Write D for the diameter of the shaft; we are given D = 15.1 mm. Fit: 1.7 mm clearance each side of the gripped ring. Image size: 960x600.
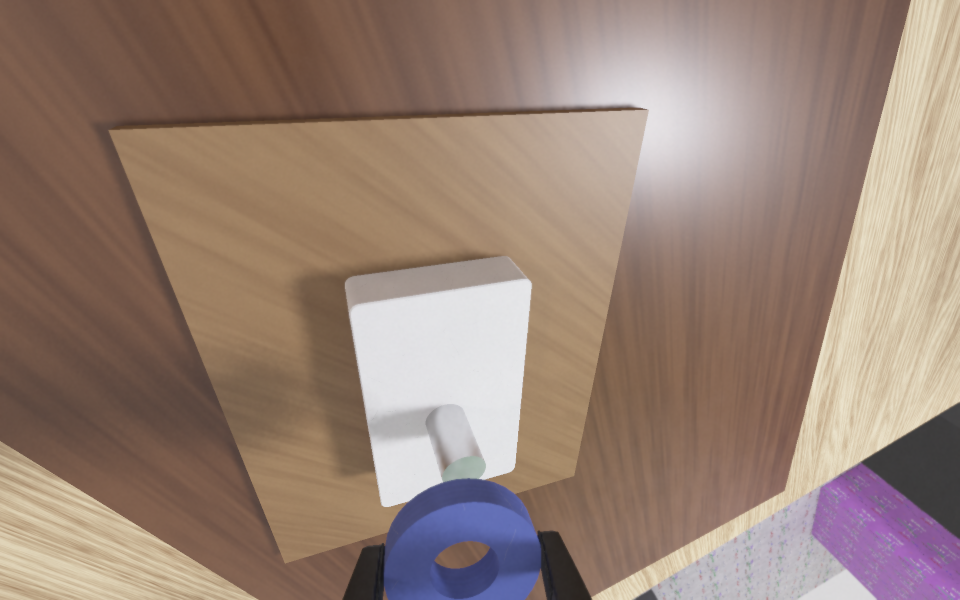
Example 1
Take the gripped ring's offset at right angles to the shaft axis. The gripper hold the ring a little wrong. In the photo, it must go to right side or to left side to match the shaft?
Right side
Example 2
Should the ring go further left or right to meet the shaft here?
right
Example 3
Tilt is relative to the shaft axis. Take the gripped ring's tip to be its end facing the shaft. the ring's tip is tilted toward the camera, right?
no
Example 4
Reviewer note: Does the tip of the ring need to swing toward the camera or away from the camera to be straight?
The tip needs to swing 19° toward the camera.
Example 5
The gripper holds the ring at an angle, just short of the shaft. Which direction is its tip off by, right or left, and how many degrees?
Right, 5 degrees
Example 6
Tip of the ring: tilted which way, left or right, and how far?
5° to the right
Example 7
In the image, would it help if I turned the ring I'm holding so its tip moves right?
No
